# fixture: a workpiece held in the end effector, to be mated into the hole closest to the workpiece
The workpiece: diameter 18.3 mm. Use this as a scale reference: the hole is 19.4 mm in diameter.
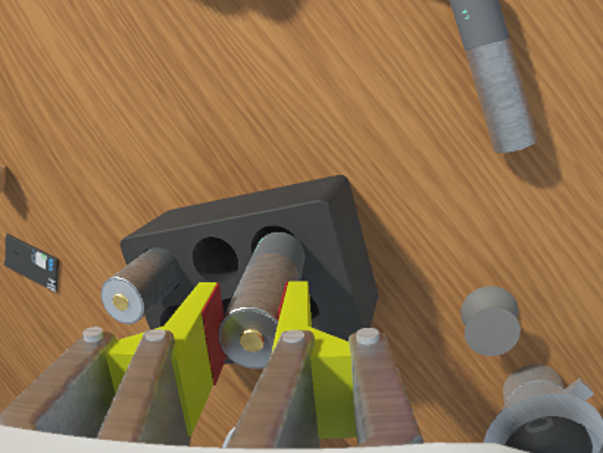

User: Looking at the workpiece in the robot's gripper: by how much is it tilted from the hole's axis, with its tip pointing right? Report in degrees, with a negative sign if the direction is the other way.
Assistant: -9.3
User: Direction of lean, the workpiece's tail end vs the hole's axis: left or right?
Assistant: Right
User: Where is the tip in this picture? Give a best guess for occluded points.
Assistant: (280, 255)
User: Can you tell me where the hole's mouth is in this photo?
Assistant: (275, 250)
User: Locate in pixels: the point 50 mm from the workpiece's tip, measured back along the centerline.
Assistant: (260, 314)
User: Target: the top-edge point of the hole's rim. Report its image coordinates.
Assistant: (274, 225)
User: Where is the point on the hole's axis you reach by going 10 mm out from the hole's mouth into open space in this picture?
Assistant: (267, 260)
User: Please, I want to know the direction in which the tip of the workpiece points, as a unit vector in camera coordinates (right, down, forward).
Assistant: [-0.09, -0.17, 0.98]
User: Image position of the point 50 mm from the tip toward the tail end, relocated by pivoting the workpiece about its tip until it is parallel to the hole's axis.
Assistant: (233, 316)
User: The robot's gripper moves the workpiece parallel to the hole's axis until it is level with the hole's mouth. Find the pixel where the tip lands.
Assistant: (282, 252)
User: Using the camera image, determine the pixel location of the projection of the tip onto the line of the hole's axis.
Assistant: (273, 253)
